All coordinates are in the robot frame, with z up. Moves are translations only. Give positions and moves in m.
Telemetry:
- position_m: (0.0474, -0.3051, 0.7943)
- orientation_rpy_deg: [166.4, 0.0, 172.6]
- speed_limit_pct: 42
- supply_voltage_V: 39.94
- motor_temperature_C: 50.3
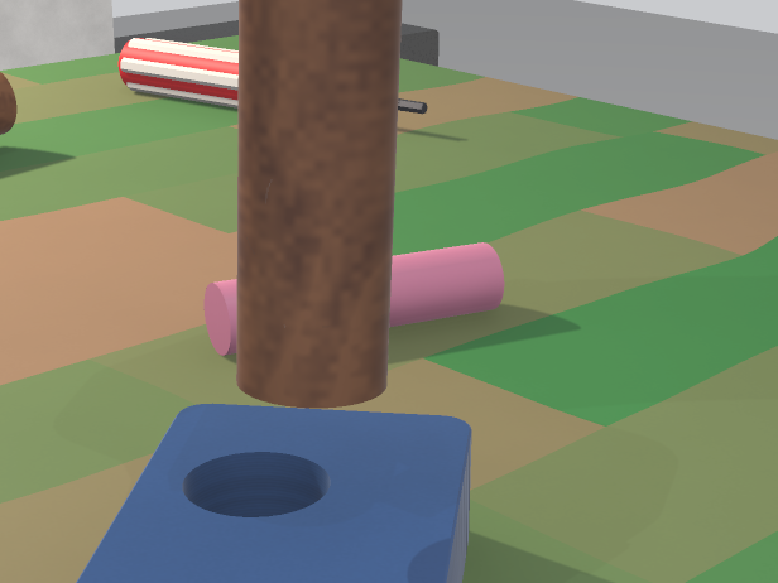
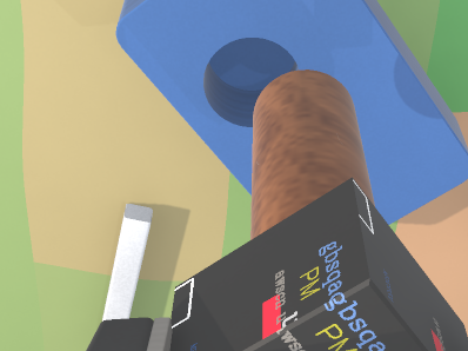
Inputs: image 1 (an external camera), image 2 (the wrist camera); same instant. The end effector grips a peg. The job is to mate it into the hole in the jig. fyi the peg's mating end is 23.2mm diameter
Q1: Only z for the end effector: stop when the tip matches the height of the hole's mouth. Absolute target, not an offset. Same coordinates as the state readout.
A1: (0.0474, -0.3051, 0.7735)
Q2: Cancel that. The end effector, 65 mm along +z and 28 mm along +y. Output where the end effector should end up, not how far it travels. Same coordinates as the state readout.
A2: (0.0474, -0.2771, 0.8593)
